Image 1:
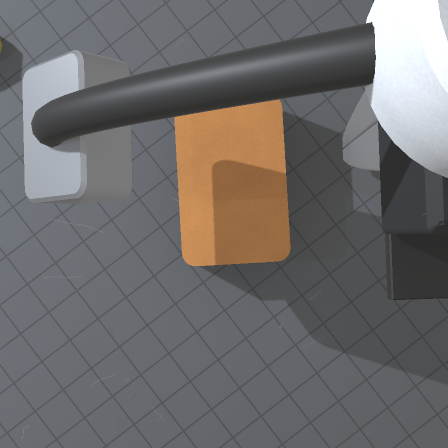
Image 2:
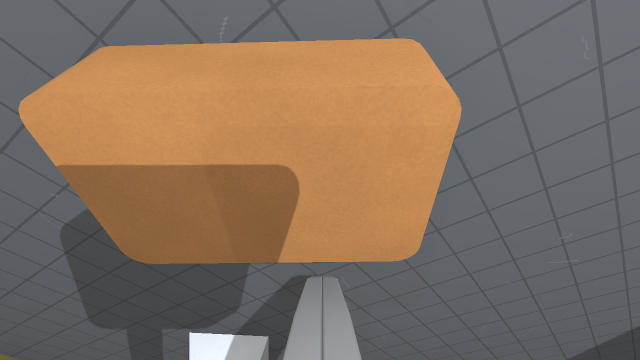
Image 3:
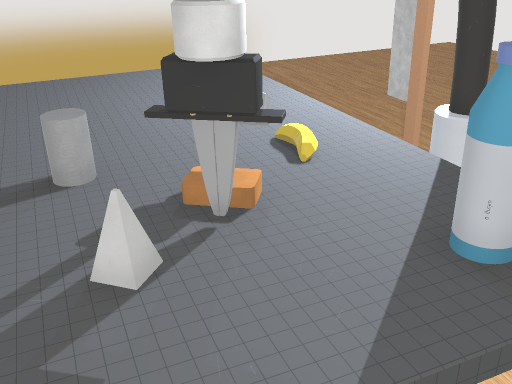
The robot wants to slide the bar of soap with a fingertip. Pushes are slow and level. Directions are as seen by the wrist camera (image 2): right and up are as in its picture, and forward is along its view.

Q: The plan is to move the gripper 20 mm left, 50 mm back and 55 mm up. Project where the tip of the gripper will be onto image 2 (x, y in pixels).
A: (238, 110)

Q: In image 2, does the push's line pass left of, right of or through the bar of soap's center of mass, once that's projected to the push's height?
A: Through it

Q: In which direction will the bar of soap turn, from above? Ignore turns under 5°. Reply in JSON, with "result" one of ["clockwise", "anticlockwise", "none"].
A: {"result": "none"}

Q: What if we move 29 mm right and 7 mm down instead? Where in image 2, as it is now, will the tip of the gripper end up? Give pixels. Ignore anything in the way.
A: (397, 298)
